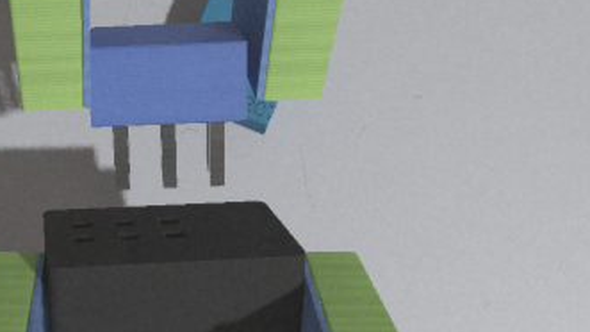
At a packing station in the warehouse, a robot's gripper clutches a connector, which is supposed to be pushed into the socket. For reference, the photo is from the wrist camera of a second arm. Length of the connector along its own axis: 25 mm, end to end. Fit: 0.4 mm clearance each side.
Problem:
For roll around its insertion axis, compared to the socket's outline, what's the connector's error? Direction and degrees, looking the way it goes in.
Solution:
Clockwise 7°
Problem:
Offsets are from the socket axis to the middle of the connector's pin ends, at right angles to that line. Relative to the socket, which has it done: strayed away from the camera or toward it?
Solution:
toward
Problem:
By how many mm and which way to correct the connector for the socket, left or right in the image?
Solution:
7 mm left
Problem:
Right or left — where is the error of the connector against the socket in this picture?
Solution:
Right
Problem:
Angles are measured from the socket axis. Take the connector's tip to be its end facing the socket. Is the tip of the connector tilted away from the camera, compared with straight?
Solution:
Yes
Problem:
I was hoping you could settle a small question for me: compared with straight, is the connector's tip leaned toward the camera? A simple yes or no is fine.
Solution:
No
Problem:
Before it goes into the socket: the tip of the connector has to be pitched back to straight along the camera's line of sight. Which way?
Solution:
Toward the lens
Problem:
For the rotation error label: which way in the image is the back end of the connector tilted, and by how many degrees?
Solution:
Left, 2°
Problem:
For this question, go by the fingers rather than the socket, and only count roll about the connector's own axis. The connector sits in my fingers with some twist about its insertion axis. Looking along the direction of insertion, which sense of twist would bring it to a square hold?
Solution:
Counterclockwise
